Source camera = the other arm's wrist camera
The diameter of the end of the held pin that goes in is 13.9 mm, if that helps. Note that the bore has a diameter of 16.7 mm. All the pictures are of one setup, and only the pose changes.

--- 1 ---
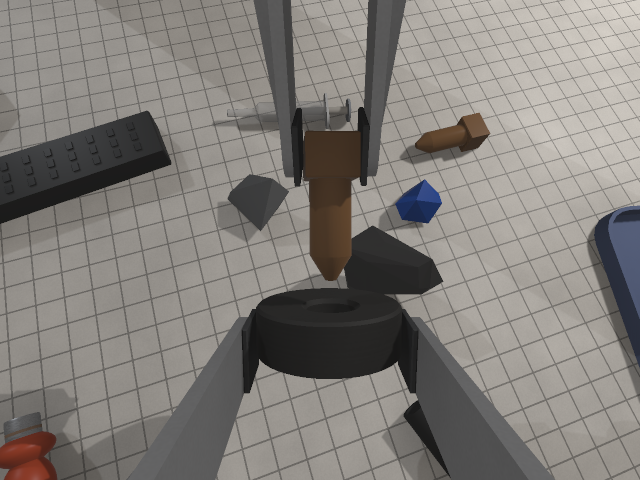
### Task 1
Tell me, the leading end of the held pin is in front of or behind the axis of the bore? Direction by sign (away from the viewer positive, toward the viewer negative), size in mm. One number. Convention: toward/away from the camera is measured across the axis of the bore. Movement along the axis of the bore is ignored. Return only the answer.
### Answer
0.0
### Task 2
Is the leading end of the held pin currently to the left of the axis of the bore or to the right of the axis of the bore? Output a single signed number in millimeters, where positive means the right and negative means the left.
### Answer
0.0
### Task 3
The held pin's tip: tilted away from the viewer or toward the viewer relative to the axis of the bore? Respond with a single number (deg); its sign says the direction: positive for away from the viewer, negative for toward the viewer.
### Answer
0

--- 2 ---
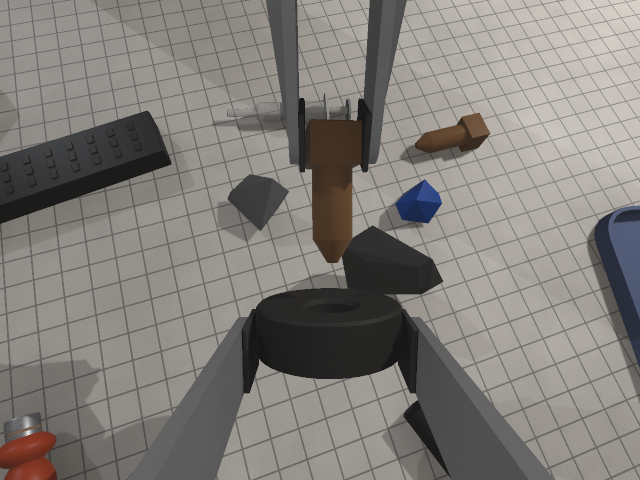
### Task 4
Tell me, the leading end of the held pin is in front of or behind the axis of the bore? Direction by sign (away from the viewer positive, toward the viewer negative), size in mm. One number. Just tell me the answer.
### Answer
6.7
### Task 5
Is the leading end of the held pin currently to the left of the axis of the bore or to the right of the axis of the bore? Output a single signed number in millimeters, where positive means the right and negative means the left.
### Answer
0.6
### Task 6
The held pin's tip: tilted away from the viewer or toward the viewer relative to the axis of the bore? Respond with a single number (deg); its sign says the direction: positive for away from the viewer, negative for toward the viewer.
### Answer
0

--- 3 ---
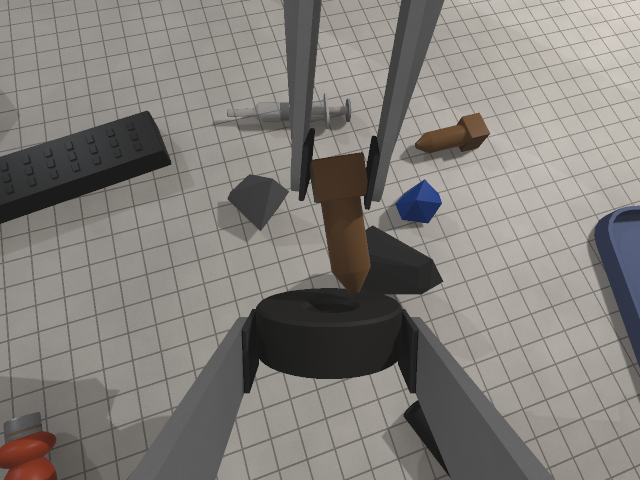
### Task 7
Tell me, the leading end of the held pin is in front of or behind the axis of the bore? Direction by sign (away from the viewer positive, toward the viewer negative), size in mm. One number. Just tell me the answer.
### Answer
8.3
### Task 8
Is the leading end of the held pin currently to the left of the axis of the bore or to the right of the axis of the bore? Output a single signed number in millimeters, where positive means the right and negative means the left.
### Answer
8.1
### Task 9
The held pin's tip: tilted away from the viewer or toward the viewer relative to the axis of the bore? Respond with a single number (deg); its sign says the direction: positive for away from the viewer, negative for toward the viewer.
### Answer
3

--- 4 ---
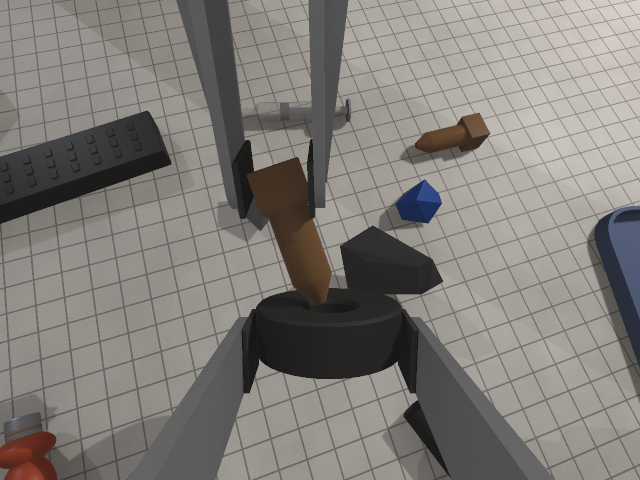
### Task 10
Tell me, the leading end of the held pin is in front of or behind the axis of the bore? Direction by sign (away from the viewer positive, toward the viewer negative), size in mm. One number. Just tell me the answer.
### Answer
0.3
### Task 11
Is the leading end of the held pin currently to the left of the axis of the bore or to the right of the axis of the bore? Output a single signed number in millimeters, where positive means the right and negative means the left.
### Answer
-3.4
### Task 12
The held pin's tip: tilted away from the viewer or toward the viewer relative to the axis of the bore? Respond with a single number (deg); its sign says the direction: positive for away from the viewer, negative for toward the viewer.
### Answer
-2

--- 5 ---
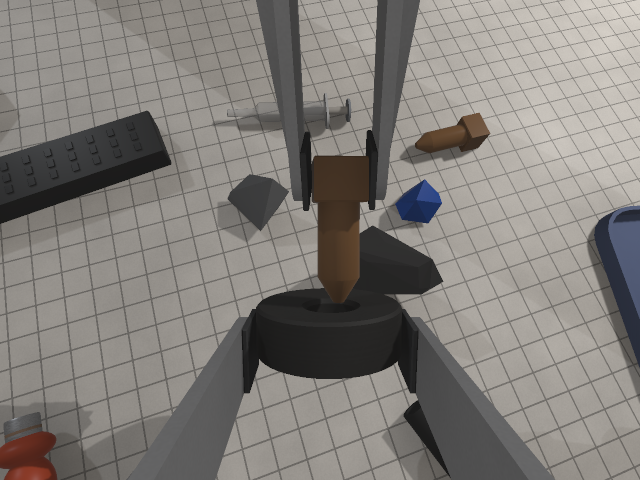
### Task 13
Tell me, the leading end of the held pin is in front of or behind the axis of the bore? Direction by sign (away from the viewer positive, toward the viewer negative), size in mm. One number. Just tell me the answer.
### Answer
0.2
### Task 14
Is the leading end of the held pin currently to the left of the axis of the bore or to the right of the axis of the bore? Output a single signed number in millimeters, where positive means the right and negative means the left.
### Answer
2.5
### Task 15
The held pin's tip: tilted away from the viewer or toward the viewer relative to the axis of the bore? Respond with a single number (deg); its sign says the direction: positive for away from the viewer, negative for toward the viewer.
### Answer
0

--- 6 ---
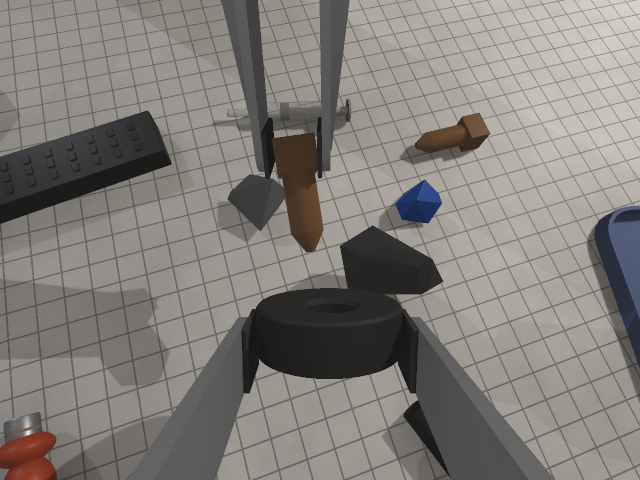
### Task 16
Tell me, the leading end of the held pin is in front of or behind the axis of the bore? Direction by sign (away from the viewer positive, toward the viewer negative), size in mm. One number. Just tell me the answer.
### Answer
33.1
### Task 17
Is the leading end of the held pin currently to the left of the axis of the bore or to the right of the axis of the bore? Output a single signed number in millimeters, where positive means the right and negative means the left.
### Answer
-7.5
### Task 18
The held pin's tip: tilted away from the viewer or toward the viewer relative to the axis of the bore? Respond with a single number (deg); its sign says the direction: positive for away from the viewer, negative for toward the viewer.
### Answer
-2

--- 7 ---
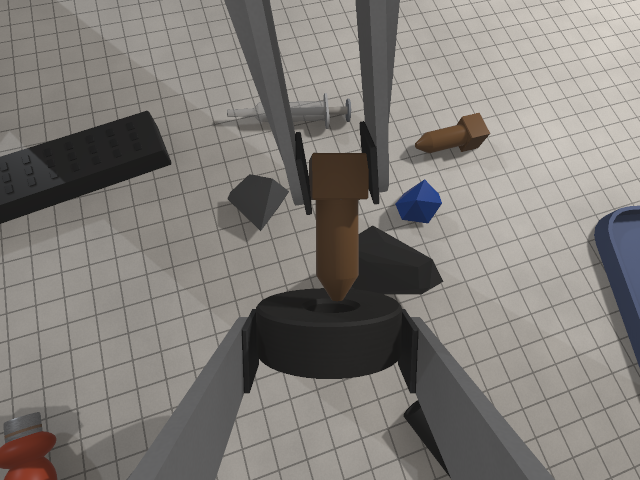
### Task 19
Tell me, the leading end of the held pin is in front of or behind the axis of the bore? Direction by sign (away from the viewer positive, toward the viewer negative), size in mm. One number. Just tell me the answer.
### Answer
-0.6
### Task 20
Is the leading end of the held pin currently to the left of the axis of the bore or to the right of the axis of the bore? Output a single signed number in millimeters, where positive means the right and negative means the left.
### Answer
2.1
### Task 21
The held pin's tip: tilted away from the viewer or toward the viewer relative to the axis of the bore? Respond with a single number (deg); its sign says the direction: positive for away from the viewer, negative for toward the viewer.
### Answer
2
